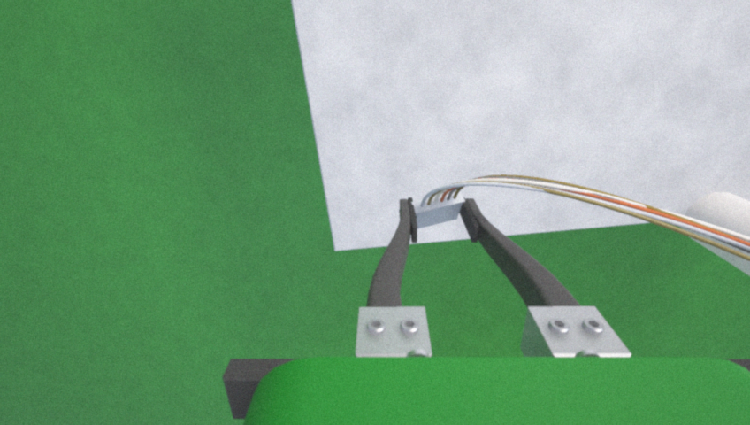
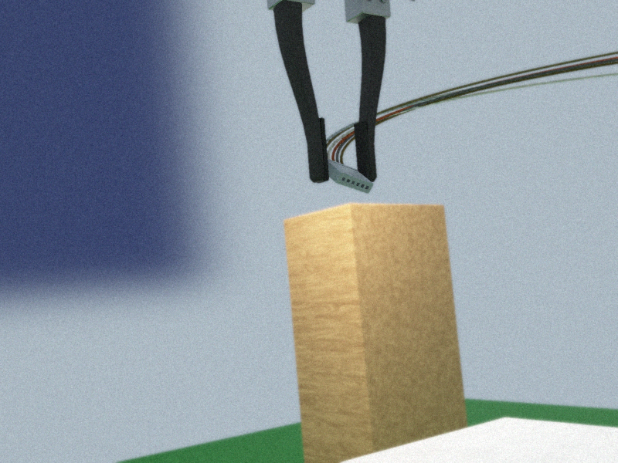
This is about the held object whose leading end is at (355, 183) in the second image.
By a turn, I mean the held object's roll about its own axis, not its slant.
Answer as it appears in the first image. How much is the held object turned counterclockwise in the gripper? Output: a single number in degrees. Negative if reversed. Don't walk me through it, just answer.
15.2
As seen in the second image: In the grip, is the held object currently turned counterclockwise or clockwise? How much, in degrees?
Clockwise, 15.2 degrees
